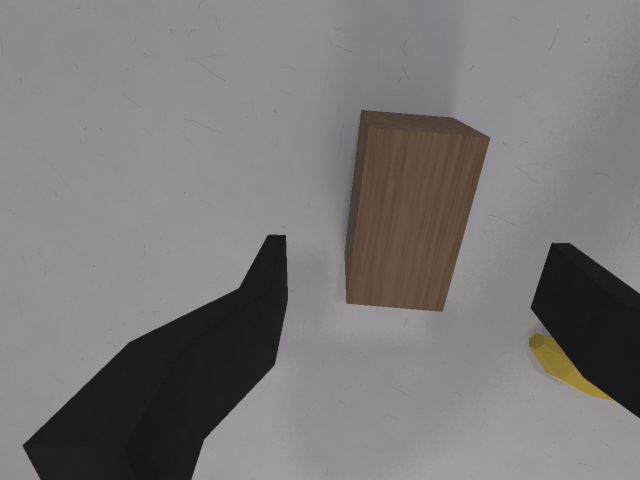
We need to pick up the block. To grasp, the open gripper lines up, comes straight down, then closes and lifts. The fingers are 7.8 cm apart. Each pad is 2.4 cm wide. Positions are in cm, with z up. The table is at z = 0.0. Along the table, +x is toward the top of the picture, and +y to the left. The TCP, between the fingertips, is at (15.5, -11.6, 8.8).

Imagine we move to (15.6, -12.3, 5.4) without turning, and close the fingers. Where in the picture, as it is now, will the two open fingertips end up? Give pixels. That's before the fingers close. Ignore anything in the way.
(313, 222) and (515, 228)

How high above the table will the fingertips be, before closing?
5.4 cm

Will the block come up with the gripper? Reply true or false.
false
